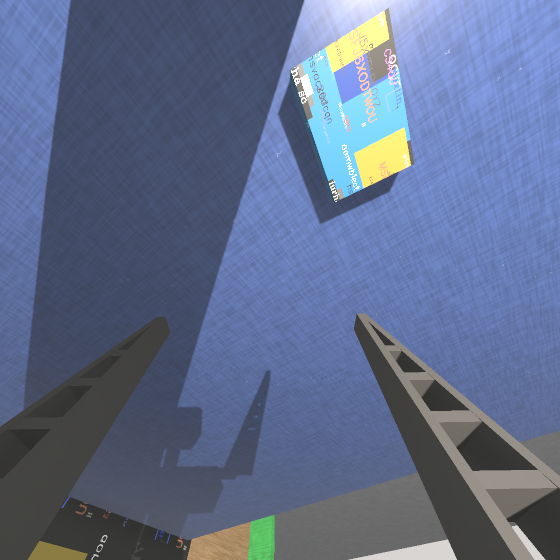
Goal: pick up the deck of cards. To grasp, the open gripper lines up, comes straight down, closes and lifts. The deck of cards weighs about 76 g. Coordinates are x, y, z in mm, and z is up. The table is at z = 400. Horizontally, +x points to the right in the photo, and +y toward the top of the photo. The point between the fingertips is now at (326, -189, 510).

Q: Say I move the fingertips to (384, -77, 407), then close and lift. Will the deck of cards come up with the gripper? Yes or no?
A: Yes

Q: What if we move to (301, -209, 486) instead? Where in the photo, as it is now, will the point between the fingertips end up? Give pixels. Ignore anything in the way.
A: (227, 325)

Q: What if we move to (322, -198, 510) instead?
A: (255, 336)

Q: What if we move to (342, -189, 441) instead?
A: (287, 269)

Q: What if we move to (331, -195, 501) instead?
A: (271, 322)
